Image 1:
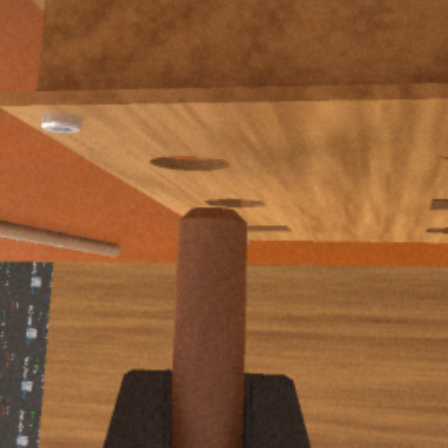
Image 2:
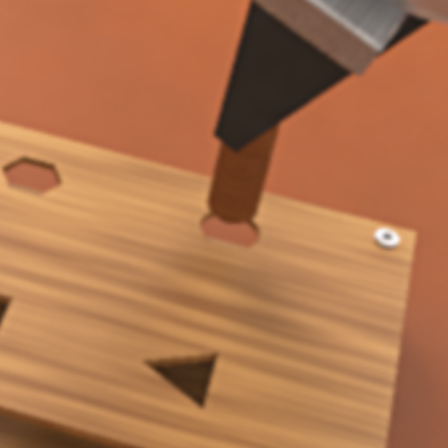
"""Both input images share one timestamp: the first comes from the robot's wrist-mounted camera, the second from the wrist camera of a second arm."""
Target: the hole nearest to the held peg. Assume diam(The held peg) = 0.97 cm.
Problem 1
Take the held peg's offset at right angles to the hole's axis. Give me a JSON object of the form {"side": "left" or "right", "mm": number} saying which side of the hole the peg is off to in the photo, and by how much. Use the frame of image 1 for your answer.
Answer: {"side": "right", "mm": 3}
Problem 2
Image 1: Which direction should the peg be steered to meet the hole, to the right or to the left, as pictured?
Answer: It should be steered to the left.
